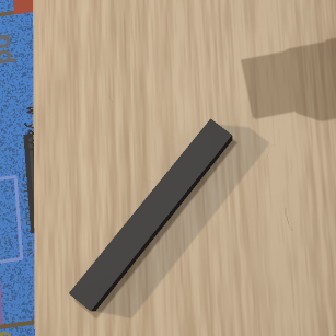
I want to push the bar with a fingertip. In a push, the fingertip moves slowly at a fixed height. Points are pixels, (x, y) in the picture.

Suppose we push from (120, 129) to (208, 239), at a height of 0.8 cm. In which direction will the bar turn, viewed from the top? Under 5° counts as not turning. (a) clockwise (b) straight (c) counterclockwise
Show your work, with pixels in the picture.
In the picture, it goes mostly down.
The center of mass is at (153, 213).
The push's line passes right of the center of mass.
Pushing down, right of the center of mass, turns it clockwise.
Answer: a
